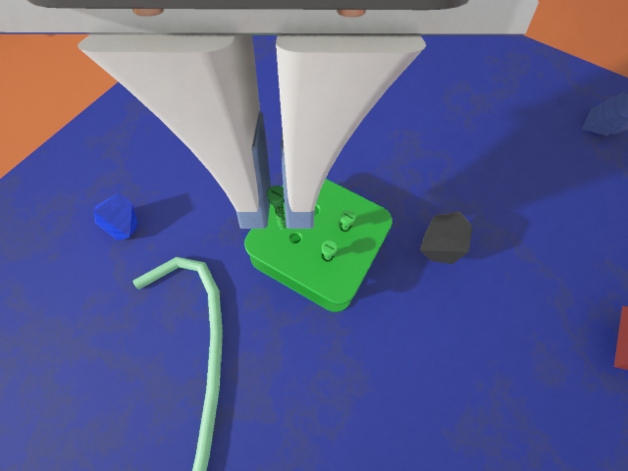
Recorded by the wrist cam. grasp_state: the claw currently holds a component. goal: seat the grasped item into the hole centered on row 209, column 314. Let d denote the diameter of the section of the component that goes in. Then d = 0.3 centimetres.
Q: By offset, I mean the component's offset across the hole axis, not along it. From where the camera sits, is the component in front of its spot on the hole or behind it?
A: in front
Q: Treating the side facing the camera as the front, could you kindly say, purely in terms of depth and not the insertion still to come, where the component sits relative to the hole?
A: In front of it
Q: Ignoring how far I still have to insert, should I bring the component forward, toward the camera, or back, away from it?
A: I should bring it back.
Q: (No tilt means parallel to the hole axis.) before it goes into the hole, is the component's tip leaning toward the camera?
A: no
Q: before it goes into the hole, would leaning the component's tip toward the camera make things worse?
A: no
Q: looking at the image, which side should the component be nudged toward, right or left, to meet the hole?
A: right
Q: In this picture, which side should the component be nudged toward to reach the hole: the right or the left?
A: It should be nudged toward the right.
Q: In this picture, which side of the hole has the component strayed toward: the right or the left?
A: It has strayed toward the left.
